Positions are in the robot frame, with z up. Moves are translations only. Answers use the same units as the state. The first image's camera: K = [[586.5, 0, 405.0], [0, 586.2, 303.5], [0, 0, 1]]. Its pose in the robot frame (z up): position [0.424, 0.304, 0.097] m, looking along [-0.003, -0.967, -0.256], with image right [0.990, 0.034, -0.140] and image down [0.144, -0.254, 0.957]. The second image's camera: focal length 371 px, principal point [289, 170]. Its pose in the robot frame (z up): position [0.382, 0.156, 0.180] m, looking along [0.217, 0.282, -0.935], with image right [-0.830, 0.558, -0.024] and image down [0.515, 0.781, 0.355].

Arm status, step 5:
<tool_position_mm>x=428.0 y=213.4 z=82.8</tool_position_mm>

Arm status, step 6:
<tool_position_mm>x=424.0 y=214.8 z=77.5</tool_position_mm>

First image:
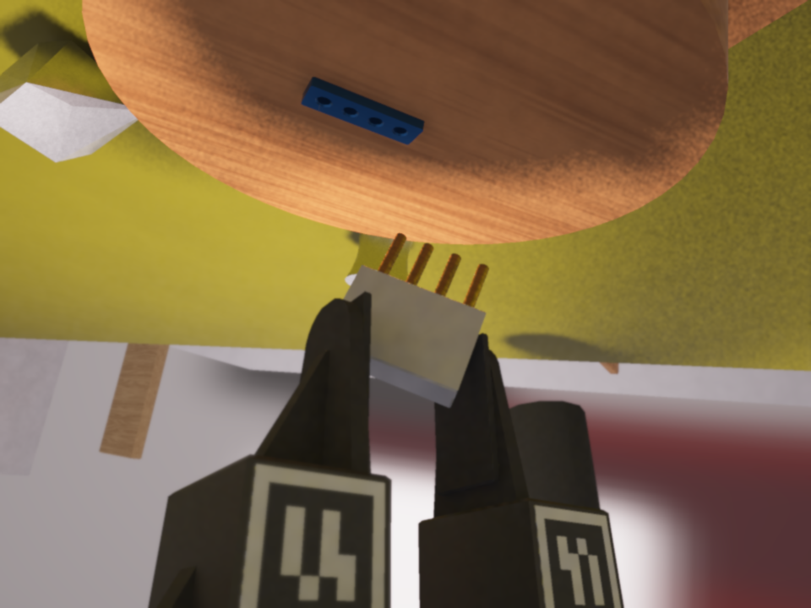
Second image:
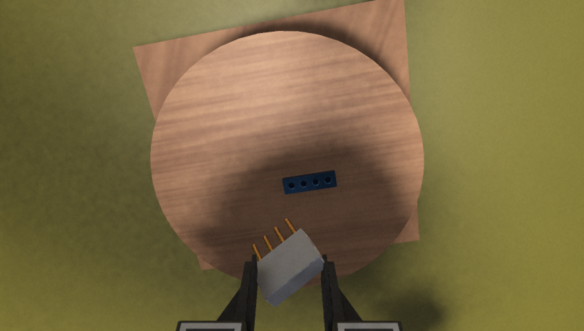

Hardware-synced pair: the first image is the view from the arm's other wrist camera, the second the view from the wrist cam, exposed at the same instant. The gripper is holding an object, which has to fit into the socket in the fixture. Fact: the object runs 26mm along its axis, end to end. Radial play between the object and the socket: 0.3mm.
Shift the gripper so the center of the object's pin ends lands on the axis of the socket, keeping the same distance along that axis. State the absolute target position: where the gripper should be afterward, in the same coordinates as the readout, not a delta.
x=406.3 y=214.8 z=77.5
